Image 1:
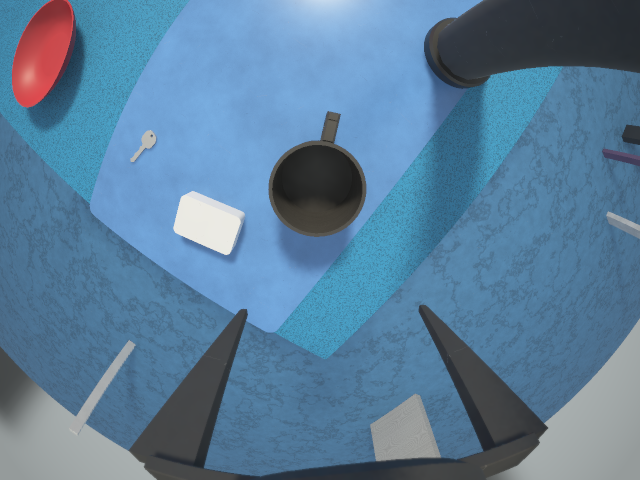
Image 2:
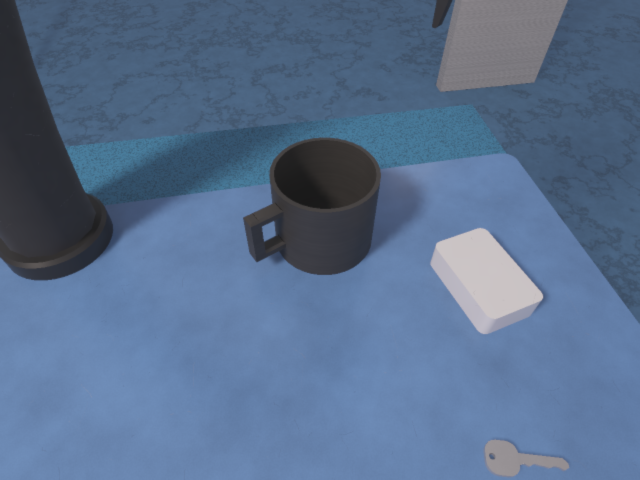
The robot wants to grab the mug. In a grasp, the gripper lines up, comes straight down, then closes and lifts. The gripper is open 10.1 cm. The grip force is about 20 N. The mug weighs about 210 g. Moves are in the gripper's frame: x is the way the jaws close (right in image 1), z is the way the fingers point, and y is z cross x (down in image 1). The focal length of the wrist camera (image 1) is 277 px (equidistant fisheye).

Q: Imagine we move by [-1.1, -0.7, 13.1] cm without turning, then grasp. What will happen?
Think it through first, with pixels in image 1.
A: Open fingertips: [264, 228] and [365, 227]
Their height above the table: 5.5 cm
Way in: clear.
The fingers overlap it by 2.2 cm from their tips.
They only catch its edge, so the first finger pushes it aside.
Answer: A finger catches its edge, and pushes it aside.

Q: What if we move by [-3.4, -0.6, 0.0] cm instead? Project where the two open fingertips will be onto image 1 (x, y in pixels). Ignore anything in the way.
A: [193, 300] and [364, 302]

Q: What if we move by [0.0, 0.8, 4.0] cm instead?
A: [260, 288] and [399, 285]
